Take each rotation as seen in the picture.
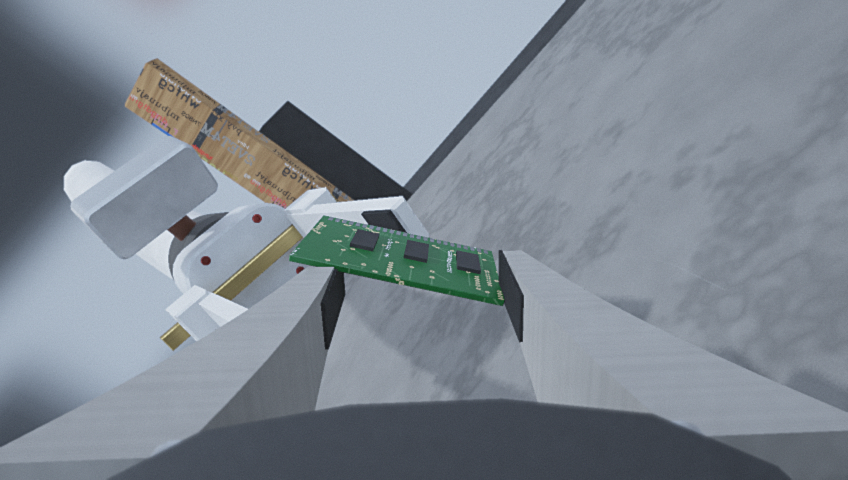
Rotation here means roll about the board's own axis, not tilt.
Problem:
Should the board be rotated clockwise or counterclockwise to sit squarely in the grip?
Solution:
counterclockwise
